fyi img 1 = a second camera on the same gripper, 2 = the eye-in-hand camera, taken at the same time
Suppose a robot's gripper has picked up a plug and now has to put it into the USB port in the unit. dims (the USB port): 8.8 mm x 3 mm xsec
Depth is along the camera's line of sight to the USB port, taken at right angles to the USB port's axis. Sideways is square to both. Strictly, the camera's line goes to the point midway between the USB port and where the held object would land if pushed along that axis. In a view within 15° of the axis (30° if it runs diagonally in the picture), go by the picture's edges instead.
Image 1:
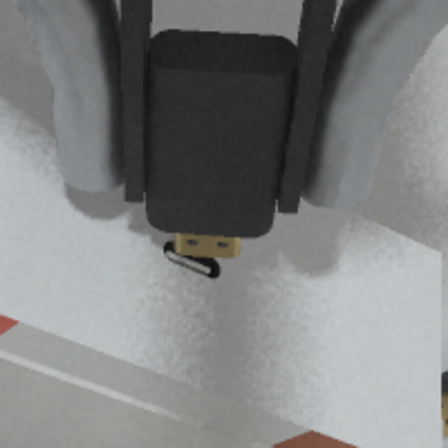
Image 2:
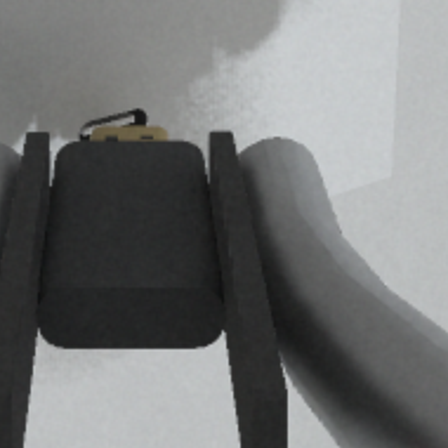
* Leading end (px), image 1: [206, 249]
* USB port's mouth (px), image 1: [192, 259]
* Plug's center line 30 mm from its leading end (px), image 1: [219, 95]
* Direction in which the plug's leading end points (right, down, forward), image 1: [0.06, 0.51, 0.86]
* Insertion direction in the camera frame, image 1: [-0.49, 0.35, 0.80]
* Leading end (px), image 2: [129, 136]
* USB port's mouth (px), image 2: [113, 128]
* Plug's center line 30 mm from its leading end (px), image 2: [130, 275]
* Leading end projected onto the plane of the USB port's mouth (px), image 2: [113, 126]
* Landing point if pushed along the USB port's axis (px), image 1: [192, 258]
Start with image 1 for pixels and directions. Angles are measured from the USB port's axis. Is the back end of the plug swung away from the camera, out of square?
No
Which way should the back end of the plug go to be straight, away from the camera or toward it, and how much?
Away from the camera, 23 degrees.
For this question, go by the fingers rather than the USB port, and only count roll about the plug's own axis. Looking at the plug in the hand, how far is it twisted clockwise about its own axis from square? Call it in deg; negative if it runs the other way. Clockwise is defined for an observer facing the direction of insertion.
0
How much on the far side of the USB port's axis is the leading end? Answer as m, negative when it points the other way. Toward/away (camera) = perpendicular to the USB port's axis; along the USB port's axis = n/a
0.0001
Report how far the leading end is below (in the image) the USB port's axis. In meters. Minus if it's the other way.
-0.0001
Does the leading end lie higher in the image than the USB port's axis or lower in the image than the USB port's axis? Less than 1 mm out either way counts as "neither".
neither
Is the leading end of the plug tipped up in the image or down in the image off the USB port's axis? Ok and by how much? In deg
Down, 25°
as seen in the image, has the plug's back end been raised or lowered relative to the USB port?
it's been raised.
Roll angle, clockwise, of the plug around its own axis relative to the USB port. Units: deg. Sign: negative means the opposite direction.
0
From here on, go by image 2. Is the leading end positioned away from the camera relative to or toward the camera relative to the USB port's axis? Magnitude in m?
Toward, 0.0001 m
